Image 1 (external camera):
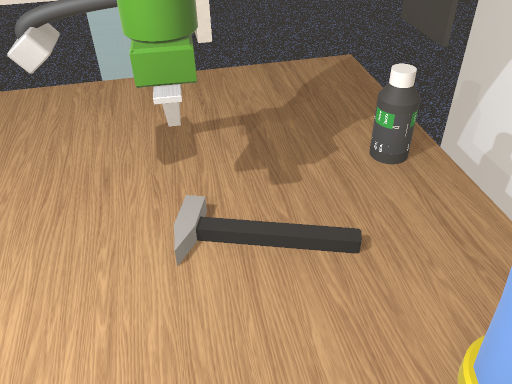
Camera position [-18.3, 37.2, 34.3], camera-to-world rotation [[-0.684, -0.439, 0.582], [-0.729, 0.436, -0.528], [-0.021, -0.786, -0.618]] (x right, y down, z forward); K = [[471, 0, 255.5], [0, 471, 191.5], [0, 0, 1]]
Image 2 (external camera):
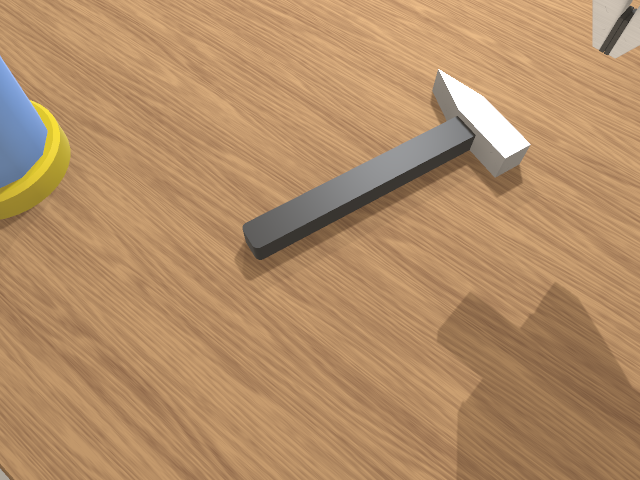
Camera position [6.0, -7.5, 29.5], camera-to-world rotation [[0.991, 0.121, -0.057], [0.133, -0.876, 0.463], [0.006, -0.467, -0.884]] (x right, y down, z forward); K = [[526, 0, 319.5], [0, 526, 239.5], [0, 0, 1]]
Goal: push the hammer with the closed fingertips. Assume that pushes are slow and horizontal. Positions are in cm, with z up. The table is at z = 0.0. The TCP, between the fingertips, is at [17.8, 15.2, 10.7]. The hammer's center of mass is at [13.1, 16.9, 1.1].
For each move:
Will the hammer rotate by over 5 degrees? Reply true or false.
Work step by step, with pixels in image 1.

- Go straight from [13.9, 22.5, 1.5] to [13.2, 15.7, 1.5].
Center of mass: [198, 225]
Path: [149, 244] to [207, 216]
Looking along the push, its line passes 0.2 cm left of the center of mass.
That leaves almost no lever to turn it.
Answer: false
